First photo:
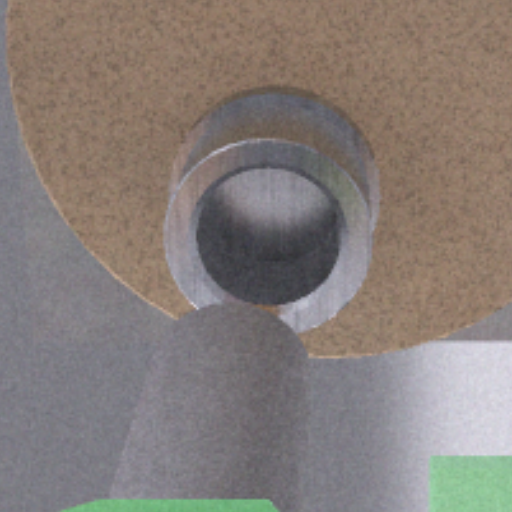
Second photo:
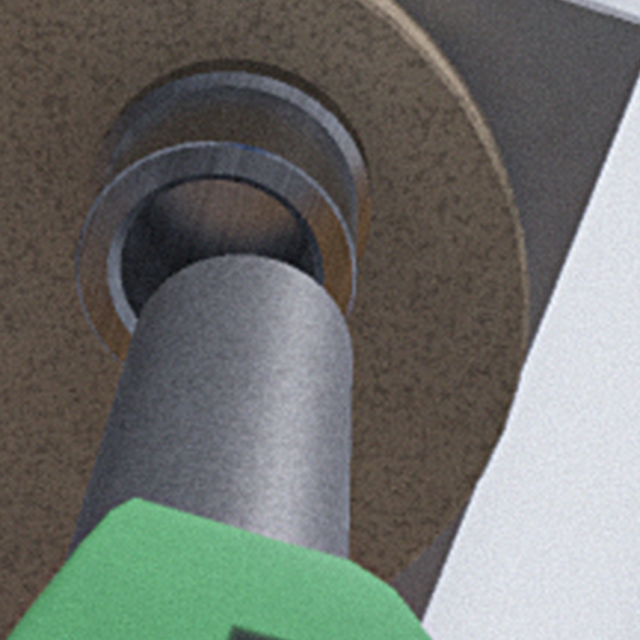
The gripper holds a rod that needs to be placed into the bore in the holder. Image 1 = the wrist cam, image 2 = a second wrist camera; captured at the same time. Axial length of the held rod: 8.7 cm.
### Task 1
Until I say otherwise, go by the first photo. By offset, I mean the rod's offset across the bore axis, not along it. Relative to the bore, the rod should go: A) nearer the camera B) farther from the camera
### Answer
A
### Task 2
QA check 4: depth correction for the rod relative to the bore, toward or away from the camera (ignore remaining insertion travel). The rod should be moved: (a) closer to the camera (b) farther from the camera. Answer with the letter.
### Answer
a
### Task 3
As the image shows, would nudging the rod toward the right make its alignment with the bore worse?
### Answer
No
